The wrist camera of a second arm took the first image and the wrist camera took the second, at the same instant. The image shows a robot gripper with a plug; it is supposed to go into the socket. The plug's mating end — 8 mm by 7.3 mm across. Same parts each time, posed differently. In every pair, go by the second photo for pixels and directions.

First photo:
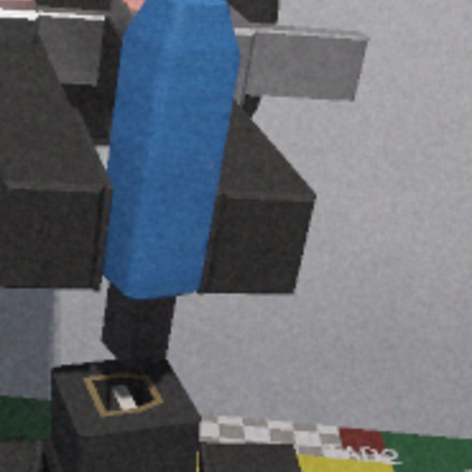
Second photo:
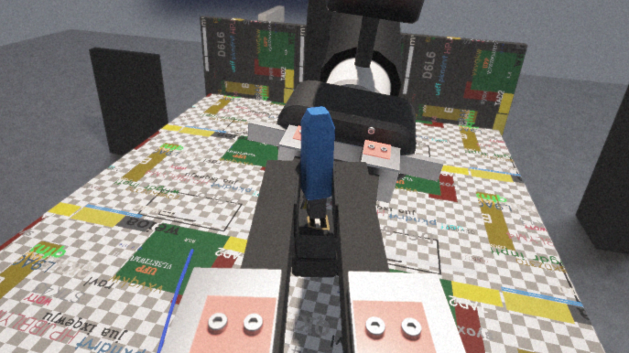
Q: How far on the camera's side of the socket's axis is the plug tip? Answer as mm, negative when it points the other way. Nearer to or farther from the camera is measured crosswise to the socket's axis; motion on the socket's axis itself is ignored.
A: 1.7
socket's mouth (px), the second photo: (318, 222)
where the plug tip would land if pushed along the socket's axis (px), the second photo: (314, 223)

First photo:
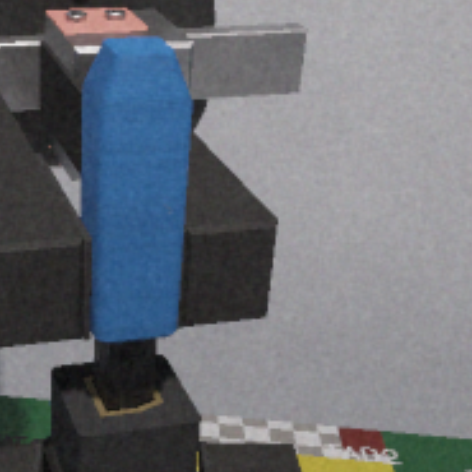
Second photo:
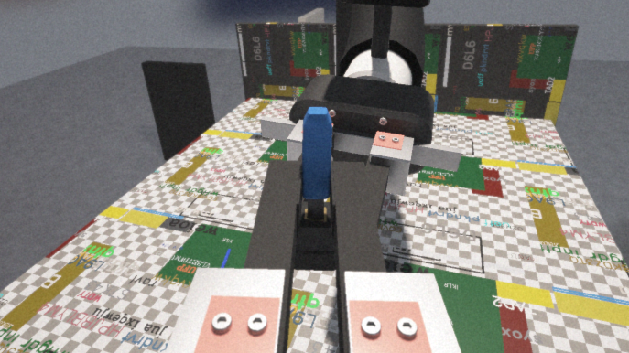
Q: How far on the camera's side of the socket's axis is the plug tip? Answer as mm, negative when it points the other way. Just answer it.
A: 0.0
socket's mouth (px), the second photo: (315, 214)
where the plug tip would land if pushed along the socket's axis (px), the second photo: (315, 214)

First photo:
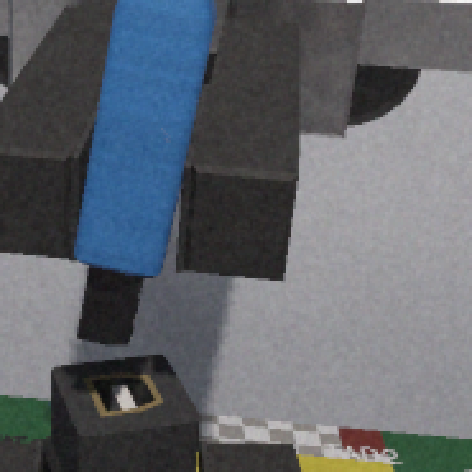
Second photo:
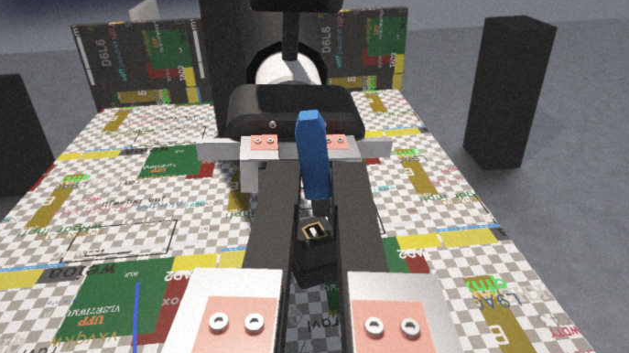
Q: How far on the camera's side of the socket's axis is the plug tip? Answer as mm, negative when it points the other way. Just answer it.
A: -1.3
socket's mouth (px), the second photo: (314, 231)
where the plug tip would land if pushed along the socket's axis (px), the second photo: (320, 229)

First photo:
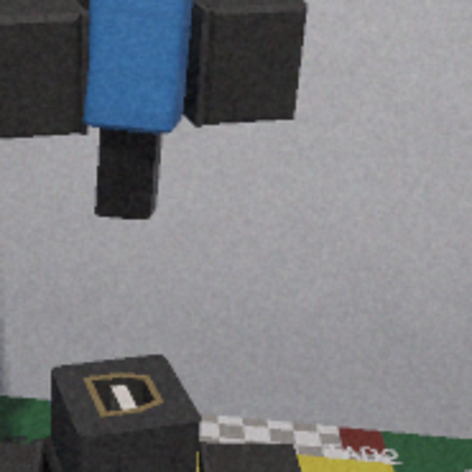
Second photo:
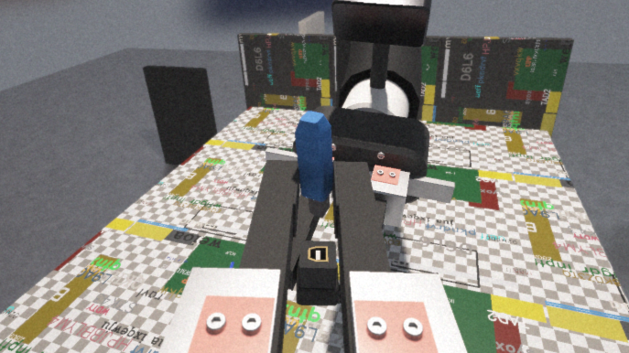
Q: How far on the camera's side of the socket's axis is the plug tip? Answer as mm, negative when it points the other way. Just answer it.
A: 2.1
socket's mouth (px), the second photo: (318, 253)
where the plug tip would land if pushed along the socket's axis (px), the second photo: (318, 256)
